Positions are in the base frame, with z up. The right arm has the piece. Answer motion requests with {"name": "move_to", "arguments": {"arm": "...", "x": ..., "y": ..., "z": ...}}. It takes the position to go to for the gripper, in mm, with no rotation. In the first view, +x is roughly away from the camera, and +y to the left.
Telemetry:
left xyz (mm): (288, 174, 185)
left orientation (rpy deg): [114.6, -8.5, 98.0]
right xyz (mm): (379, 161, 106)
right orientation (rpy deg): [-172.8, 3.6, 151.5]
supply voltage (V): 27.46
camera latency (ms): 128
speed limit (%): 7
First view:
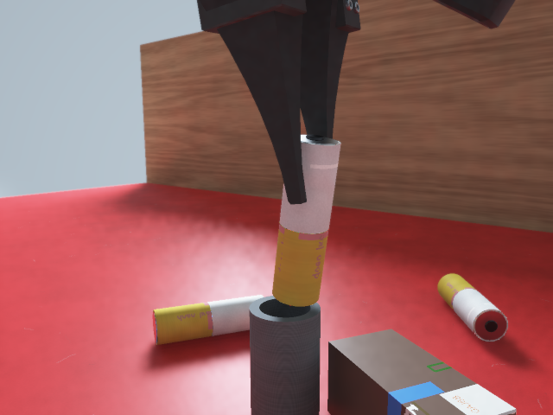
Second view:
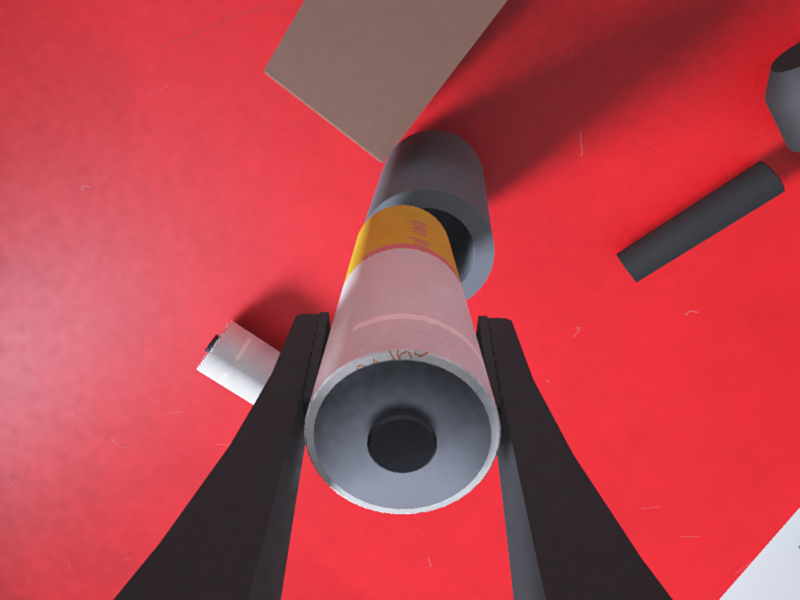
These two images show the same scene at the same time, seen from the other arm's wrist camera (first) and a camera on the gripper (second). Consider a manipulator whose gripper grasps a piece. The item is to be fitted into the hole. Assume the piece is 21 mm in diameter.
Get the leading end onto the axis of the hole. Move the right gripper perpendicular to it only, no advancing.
{"name": "move_to", "arguments": {"arm": "right", "x": 376, "y": 166, "z": 106}}
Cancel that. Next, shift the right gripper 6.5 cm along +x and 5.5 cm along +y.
{"name": "move_to", "arguments": {"arm": "right", "x": 444, "y": 216, "z": 106}}
